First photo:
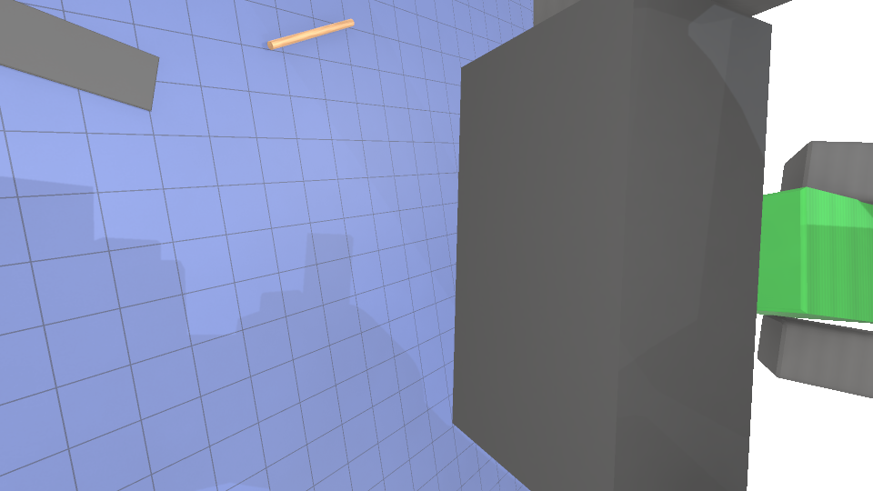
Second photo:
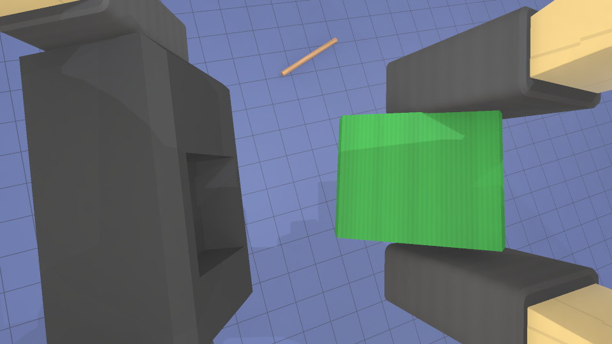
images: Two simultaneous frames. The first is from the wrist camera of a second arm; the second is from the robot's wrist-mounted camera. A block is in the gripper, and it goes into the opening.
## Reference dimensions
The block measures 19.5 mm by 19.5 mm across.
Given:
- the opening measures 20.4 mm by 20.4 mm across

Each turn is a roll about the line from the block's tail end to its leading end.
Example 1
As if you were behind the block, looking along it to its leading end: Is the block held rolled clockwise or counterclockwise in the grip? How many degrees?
Clockwise, 8°

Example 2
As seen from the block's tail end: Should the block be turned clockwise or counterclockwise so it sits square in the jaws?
Counterclockwise
